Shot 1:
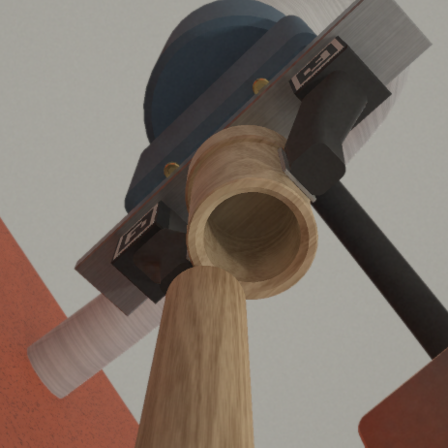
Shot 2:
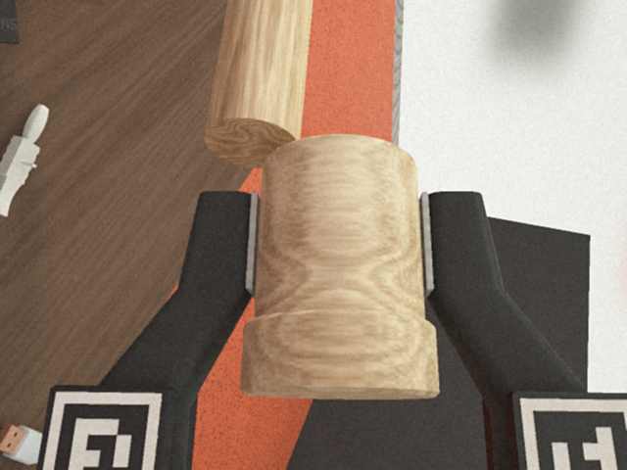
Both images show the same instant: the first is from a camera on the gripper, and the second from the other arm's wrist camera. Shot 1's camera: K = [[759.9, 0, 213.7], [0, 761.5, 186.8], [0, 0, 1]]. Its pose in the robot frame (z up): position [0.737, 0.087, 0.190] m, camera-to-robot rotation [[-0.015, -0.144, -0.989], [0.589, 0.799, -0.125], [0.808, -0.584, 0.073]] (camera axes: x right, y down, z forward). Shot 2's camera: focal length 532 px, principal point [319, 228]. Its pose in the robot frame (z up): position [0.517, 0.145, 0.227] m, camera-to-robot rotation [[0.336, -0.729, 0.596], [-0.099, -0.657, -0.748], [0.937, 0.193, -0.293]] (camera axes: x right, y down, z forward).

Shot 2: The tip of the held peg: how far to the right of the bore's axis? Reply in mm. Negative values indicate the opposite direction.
-15
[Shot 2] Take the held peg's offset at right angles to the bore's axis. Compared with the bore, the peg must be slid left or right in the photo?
Right
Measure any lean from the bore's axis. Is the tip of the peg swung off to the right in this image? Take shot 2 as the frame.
No.
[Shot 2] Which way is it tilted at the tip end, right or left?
left
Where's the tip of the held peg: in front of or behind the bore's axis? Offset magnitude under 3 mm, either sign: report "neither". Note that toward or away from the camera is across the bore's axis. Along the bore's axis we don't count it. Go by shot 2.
neither
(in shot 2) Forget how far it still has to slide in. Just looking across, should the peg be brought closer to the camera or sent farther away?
farther away
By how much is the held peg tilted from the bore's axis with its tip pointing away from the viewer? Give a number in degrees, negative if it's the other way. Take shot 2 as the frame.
-3.2
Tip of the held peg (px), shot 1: [205, 303]
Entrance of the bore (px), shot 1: [252, 241]
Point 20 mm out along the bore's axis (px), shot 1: [256, 284]
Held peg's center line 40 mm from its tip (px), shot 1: [197, 407]
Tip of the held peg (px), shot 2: [252, 145]
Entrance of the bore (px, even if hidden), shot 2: [339, 171]
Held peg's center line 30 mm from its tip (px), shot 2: [269, 14]
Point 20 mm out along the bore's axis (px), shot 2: [339, 75]
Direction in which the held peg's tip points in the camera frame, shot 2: [-0.06, 0.92, -0.39]
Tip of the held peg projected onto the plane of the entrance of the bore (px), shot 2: [250, 166]
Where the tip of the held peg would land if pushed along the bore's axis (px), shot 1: [205, 294]
